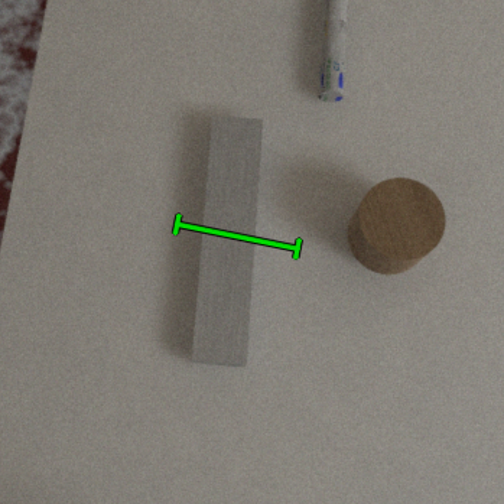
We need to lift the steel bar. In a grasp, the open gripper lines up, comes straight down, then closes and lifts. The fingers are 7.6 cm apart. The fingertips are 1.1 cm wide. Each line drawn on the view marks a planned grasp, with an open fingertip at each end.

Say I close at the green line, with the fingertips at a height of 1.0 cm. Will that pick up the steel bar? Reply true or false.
true
